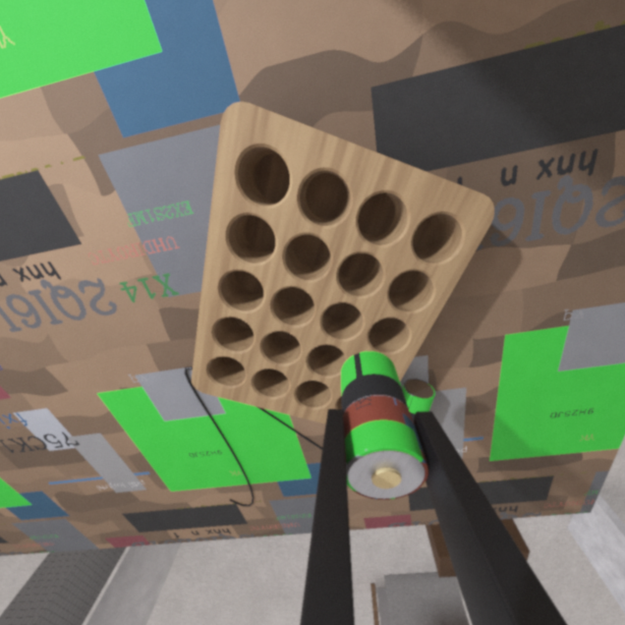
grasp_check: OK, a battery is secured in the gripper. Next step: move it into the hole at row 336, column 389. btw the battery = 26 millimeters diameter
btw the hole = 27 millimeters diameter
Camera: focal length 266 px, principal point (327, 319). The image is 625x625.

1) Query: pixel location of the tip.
(368, 373)

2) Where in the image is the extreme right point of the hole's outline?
(409, 331)

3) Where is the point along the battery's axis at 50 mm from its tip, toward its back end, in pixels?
(386, 476)

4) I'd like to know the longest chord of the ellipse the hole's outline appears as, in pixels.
41 px

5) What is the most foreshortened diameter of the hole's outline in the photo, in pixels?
34 px

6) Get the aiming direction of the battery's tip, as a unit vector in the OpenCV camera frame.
[0.02, -0.45, 0.89]

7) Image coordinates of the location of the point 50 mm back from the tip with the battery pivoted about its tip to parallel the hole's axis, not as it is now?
(386, 476)

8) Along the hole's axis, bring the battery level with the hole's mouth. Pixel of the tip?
(359, 323)

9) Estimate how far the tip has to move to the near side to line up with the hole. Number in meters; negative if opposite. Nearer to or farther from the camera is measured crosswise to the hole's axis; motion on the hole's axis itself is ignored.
-0.016

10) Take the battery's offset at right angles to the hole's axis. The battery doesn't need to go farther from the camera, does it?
Yes, it does.

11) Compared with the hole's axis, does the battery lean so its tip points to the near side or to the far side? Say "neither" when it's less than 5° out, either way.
neither

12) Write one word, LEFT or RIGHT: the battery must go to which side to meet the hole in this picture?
RIGHT

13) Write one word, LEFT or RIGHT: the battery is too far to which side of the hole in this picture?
LEFT
